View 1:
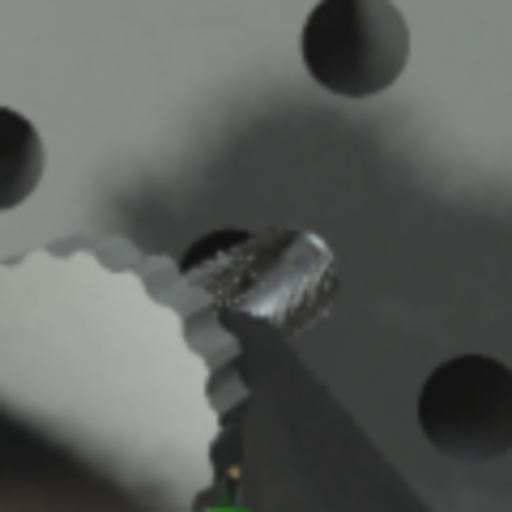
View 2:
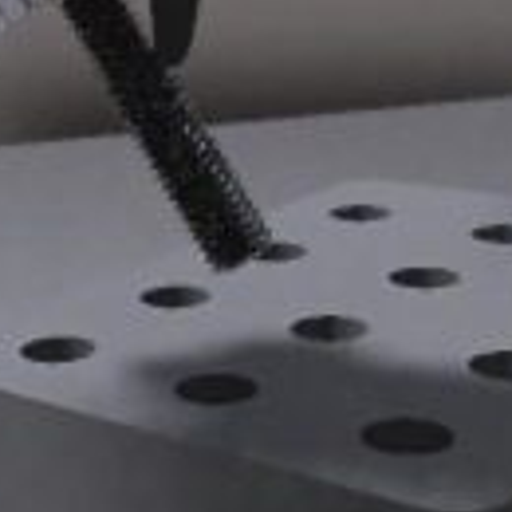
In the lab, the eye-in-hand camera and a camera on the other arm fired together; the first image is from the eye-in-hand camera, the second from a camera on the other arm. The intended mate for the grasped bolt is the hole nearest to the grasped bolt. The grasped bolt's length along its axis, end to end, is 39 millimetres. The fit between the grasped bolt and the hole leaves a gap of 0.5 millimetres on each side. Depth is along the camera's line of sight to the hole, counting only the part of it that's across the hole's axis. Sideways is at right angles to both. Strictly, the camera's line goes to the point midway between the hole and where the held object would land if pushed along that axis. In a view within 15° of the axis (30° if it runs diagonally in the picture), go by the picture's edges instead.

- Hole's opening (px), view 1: (230, 283)
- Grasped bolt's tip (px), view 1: (291, 275)
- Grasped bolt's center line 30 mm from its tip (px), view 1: (131, 371)
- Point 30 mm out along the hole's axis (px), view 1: (288, 388)
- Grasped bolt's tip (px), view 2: (244, 256)
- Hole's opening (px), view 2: (216, 388)
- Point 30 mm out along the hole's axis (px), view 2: (207, 112)
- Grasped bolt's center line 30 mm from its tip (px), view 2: (98, 12)
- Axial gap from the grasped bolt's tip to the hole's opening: 13.6 mm
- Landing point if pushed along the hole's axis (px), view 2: (247, 376)
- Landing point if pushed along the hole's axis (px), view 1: (264, 236)

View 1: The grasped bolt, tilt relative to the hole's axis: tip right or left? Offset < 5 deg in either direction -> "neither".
Right

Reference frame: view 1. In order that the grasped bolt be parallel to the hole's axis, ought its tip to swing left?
Yes

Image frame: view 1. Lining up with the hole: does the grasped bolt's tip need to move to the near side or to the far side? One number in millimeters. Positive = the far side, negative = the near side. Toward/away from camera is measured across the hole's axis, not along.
1.8

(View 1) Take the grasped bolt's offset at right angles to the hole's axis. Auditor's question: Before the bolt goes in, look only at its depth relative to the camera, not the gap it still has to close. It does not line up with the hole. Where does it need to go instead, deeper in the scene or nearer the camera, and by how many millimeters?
Deeper in the scene, 1.8 mm

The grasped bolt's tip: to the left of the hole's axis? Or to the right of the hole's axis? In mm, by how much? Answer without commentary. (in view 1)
Right, 4.4 mm

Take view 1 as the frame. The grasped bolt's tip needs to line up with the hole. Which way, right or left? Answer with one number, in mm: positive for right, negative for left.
-4.4
